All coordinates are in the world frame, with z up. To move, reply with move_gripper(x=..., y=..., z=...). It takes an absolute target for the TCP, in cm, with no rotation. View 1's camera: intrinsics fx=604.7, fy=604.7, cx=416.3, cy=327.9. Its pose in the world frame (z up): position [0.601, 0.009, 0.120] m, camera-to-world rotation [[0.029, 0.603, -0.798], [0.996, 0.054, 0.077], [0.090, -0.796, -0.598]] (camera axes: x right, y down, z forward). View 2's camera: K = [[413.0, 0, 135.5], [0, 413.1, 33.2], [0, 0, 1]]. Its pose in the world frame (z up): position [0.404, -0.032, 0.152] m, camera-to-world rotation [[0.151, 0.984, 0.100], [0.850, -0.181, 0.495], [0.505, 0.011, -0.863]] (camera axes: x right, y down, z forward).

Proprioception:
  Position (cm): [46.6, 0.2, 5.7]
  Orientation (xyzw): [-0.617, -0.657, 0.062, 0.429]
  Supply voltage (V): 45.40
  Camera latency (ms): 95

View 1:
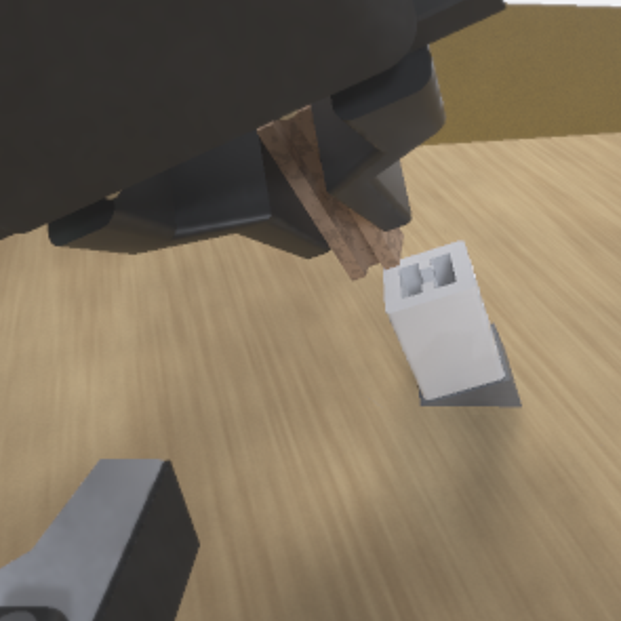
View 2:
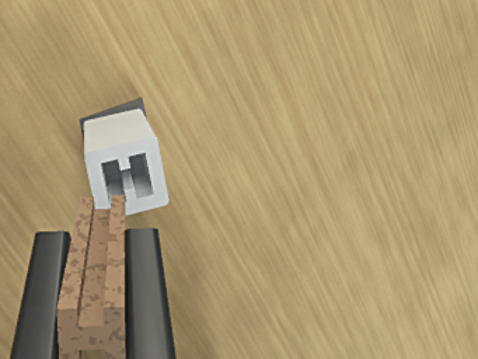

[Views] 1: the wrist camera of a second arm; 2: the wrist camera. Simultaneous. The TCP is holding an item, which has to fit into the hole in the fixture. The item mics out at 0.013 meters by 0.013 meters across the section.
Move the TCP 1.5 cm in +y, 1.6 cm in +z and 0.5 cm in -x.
move_gripper(x=46.1, y=1.7, z=7.3)

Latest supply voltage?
45.40 V
